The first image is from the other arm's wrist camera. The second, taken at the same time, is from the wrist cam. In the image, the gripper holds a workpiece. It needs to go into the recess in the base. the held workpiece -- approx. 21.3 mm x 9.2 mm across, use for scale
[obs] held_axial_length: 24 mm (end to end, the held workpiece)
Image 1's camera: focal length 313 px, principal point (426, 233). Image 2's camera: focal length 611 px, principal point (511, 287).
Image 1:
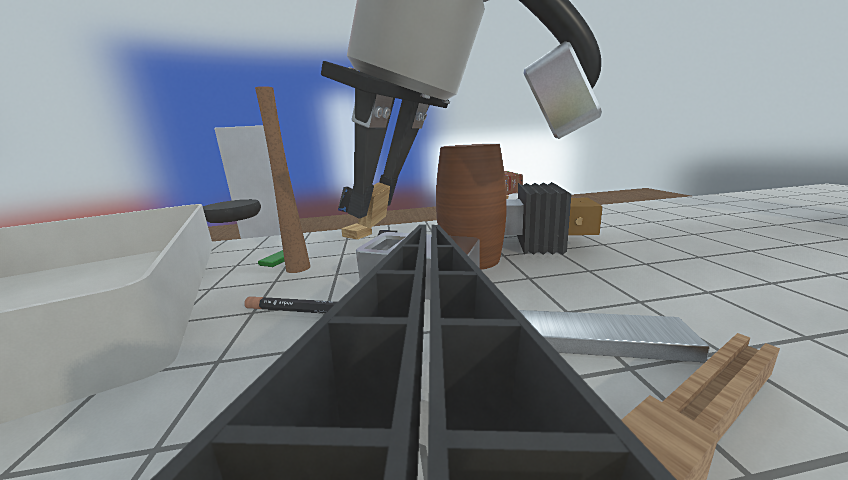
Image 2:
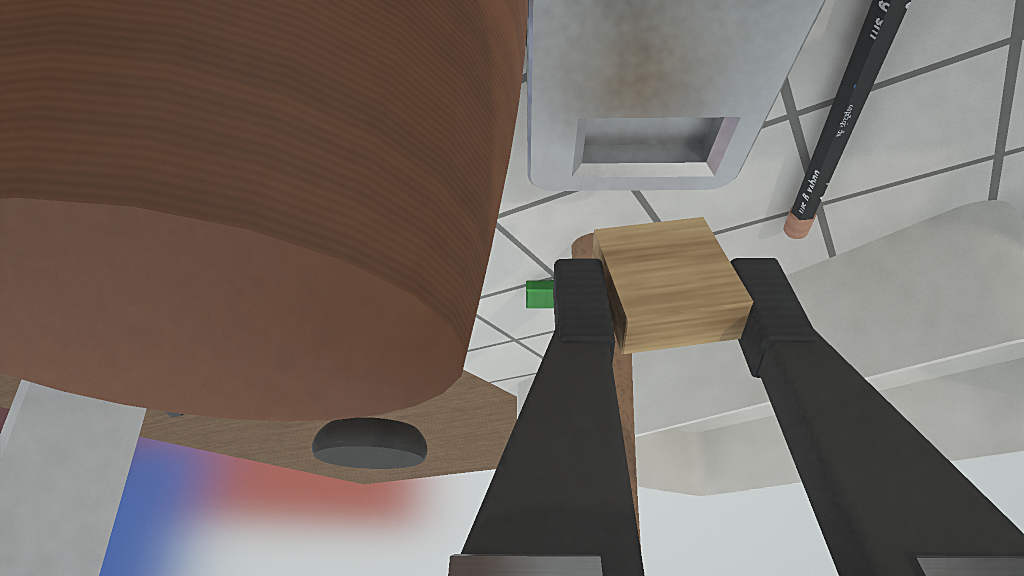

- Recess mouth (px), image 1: (385, 242)
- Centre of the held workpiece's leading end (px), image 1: (372, 220)
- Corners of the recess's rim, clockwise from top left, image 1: (367, 247), (386, 236), (402, 237), (385, 249)
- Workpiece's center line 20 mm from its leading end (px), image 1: (375, 193)
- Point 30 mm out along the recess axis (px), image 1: (381, 199)
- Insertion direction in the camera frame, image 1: [0.06, 0.96, 0.29]
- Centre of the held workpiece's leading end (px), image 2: (645, 240)
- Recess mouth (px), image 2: (650, 149)
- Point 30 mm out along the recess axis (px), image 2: (668, 286)
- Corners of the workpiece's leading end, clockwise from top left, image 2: (593, 228), (702, 215), (694, 252), (591, 264)
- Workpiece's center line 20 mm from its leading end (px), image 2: (679, 314)
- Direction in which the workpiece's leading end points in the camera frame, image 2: [-0.13, -0.69, 0.71]
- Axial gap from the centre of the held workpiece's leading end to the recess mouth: 15 mm
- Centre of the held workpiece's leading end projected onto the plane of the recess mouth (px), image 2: (638, 178)
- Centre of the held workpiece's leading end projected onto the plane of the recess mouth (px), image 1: (374, 241)
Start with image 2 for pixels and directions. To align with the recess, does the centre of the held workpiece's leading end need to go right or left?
Right
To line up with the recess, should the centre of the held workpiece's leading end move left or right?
Right
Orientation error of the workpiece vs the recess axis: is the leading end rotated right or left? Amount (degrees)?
Left, 12°
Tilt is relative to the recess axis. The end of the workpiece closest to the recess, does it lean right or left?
It leans left.
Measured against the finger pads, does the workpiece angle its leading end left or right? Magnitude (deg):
Left, 8°
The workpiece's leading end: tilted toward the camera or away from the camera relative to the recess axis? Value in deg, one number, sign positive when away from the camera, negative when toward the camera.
16
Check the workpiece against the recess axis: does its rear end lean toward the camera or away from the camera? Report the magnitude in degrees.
Toward, 16°
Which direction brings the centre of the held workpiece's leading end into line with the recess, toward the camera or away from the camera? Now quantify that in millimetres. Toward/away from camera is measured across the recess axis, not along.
Toward, 9 mm
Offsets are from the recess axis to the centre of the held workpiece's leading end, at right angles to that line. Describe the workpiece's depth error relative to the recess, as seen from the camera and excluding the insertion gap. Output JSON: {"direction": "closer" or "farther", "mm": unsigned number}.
{"direction": "farther", "mm": 9}
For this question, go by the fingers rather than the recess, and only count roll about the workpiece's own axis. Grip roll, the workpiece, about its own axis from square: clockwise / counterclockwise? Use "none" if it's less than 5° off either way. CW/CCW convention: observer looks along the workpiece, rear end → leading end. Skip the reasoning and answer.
none
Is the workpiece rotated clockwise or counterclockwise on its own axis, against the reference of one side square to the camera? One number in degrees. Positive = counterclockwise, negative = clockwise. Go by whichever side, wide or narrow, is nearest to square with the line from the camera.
-24
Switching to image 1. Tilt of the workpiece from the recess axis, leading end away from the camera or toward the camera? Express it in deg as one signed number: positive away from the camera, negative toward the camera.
17
